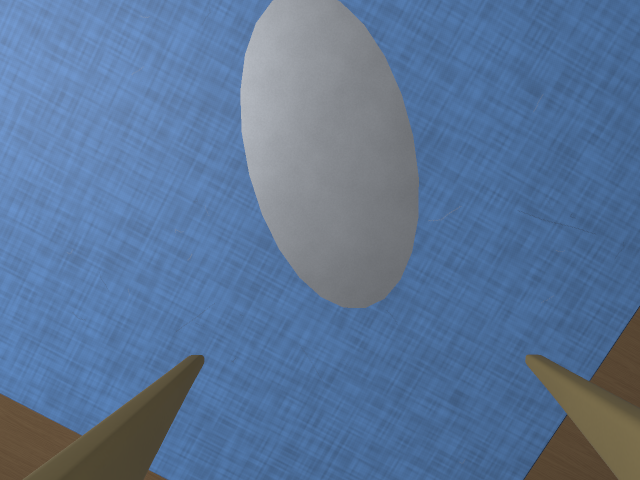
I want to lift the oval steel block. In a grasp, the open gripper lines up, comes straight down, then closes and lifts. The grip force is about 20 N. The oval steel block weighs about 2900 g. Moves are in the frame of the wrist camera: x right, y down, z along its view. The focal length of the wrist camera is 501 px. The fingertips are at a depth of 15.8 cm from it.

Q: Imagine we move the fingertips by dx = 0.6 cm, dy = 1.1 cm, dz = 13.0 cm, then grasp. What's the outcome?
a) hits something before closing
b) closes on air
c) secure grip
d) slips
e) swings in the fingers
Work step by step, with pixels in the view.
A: Open fingertips: (267, 325) and (443, 325)
Their height above the table: 2.1 cm
Way in: clear.
Between the pads: nothing. They close 1.1 cm to the side of it.
Answer: b

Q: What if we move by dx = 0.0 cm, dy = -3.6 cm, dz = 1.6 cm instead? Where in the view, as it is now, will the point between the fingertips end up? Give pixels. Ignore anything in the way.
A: (359, 244)

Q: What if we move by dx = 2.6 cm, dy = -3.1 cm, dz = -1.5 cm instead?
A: (458, 264)

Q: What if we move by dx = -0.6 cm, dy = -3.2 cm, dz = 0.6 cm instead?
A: (344, 258)

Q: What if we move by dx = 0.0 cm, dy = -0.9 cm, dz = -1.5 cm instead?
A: (368, 339)
